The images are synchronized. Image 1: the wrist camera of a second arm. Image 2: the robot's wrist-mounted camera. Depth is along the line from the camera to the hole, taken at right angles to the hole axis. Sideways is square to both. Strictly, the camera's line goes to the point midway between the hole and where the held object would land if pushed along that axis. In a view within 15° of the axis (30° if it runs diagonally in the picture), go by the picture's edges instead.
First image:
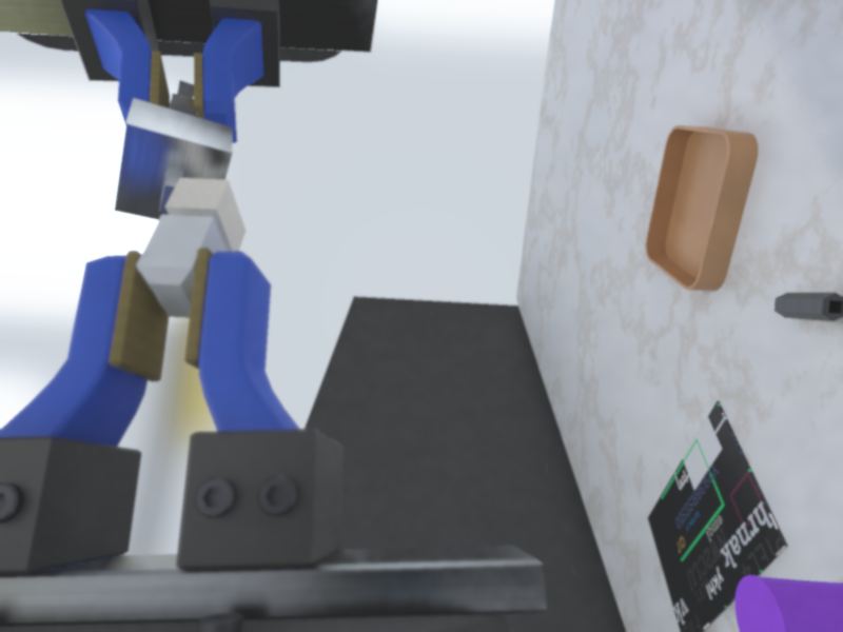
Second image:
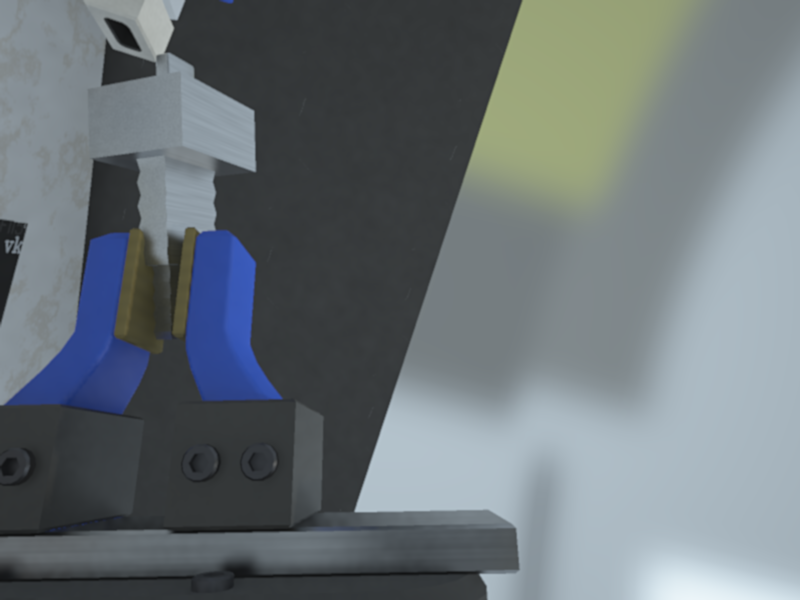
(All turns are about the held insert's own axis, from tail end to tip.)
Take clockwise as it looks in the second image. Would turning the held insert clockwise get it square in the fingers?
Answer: Yes
